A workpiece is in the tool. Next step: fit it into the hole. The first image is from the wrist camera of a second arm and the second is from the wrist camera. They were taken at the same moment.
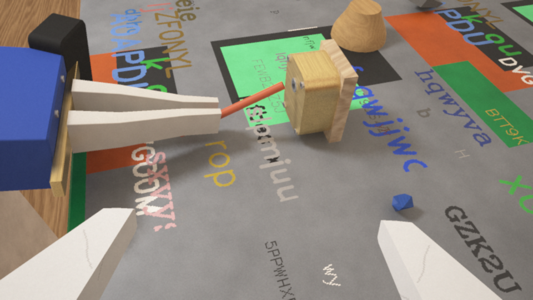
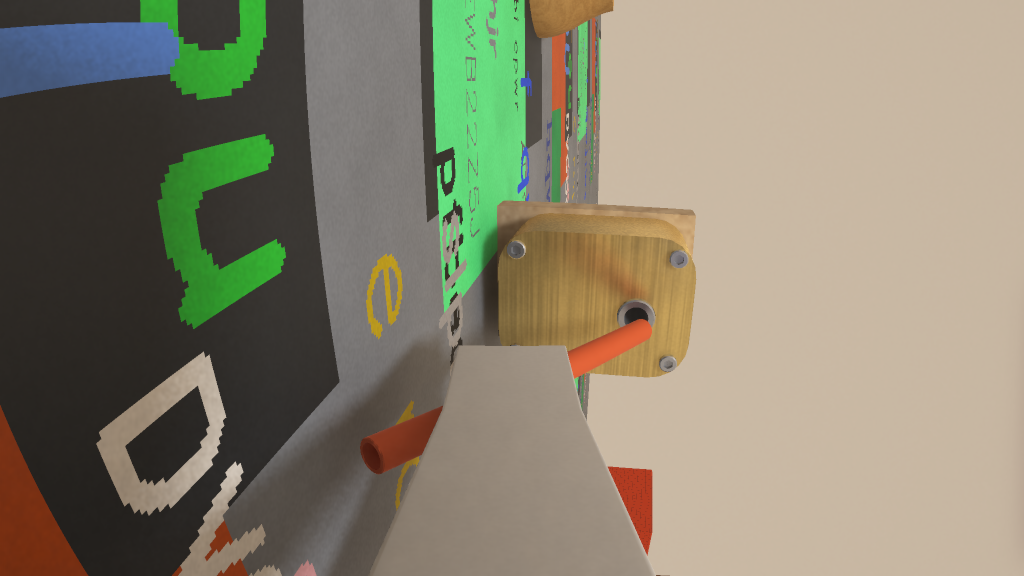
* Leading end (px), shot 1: x=283, y=85
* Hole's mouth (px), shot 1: x=293, y=85
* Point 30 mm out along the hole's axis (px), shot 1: x=253, y=90
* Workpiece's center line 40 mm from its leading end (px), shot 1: x=234, y=107
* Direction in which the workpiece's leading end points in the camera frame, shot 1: [0.89, -0.38, -0.25]
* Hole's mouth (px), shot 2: x=636, y=318
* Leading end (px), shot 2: x=641, y=330
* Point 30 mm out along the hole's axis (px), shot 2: x=636, y=366
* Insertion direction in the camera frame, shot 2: [0.20, -0.32, 0.93]
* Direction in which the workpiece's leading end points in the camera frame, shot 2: [0.63, -0.16, 0.76]
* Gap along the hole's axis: 8 mm
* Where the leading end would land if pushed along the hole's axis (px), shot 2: x=641, y=319
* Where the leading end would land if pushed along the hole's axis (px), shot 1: x=293, y=83
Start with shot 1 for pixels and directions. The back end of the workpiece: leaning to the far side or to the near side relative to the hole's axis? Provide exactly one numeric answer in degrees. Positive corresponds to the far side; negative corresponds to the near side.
23
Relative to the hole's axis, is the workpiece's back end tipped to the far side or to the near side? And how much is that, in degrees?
Far side, 23 deg
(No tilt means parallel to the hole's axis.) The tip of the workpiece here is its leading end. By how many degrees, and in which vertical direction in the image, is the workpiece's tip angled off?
17° up
